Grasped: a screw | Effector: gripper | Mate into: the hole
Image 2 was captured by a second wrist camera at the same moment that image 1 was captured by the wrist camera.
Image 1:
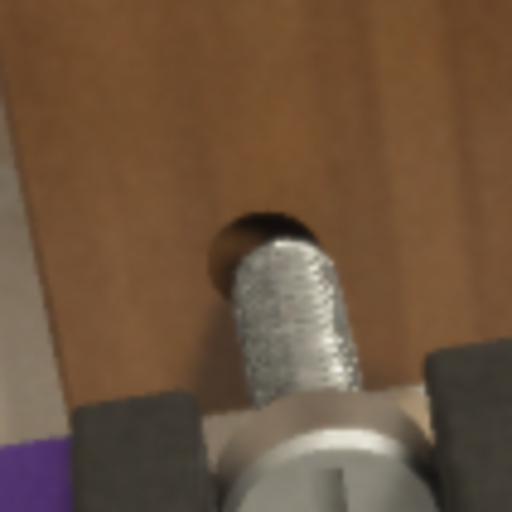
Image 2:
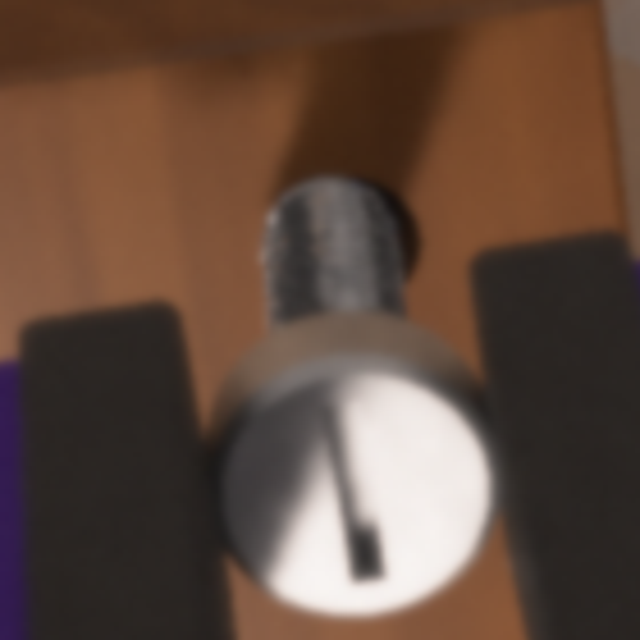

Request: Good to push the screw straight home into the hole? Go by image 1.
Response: No. Shift the screw 0.9 mm left and 0.9 mm towards the camera. Then guide it straight in.
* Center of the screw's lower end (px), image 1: (284, 284)
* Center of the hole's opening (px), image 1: (264, 261)
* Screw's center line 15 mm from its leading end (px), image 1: (314, 428)
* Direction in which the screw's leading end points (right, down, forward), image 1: [-0.16, -0.57, 0.81]
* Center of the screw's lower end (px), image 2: (329, 238)
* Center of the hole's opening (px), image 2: (349, 245)
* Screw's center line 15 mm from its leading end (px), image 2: (344, 385)
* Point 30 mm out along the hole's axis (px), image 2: (402, 536)
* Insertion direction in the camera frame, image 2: [-0.12, -0.43, 0.90]
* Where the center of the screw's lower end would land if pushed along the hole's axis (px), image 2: (327, 228)
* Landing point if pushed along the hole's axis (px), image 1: (282, 273)
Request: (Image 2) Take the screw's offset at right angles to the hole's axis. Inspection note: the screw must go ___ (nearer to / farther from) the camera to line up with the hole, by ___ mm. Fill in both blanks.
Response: Farther from, 1.0 mm
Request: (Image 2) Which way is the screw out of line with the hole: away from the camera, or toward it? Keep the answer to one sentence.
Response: It is out of line toward the camera.
